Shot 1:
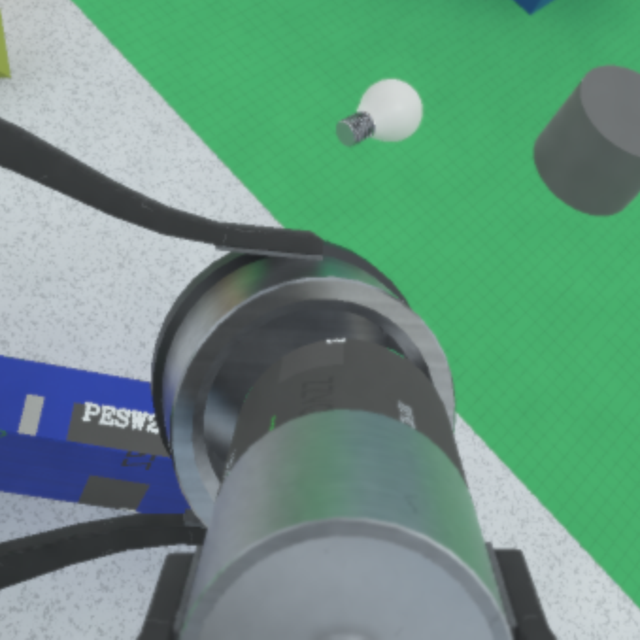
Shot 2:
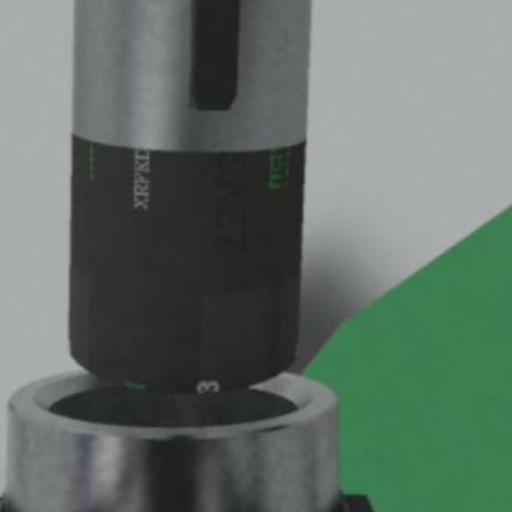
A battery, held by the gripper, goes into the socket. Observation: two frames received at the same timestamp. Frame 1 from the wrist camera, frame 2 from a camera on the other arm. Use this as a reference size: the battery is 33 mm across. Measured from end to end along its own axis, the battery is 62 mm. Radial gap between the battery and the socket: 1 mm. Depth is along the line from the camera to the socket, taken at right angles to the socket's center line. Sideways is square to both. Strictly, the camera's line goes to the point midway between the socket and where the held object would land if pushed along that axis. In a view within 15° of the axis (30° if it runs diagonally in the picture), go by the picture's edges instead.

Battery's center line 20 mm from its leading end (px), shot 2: (187, 209)

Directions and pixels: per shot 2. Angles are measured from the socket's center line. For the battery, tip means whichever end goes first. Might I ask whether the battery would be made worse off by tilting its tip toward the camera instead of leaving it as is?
No
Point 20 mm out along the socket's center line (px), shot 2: (174, 247)
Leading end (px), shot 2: (183, 345)
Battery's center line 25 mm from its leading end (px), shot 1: (343, 520)
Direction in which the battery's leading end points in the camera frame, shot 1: [-0.01, -0.03, 1.00]
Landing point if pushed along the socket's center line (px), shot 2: (183, 388)
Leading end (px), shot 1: (343, 446)
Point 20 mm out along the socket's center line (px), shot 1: (347, 474)
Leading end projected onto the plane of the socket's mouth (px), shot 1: (334, 432)
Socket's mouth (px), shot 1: (317, 422)

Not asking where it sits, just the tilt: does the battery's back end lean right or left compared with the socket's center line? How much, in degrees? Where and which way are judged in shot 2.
1 degree right
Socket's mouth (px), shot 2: (173, 392)

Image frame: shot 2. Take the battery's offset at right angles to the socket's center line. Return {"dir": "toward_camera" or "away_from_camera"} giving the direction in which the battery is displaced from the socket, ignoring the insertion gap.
{"dir": "away_from_camera"}
